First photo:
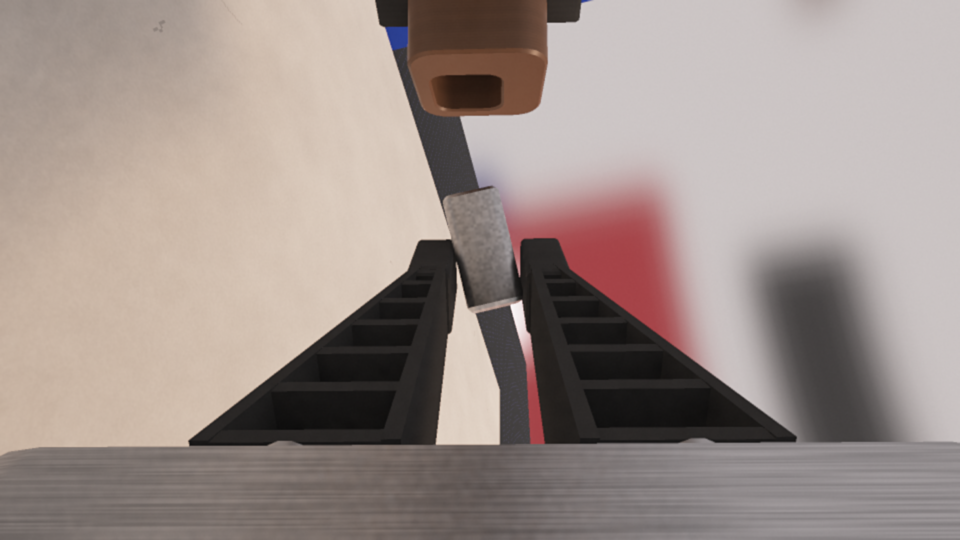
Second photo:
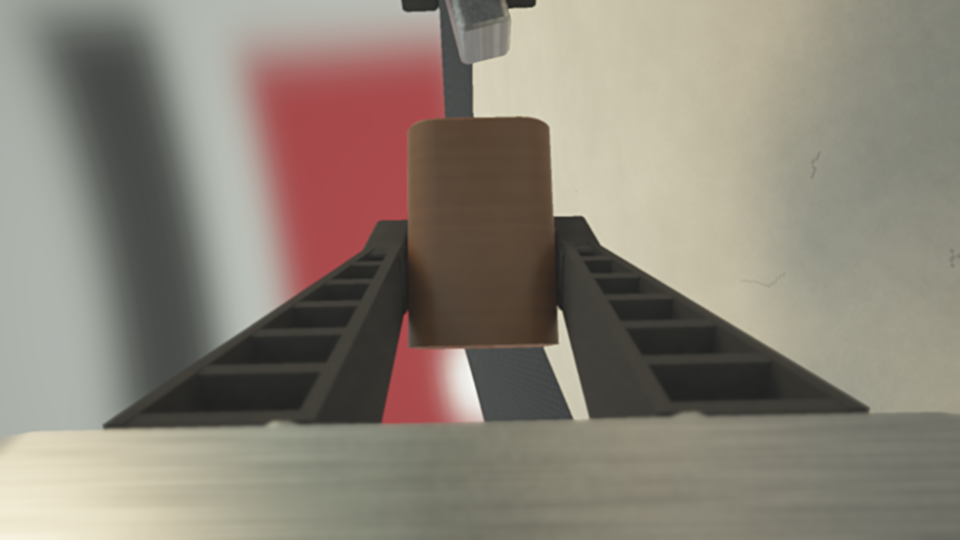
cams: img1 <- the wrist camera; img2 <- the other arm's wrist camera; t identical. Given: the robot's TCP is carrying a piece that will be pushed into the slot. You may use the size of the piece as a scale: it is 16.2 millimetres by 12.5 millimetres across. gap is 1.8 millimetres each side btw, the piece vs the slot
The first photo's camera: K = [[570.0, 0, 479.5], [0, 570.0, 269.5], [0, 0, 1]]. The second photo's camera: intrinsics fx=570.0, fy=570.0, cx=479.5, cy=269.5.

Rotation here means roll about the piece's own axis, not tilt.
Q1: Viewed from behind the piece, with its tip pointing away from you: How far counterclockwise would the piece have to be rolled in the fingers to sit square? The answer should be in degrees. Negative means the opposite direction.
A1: 0
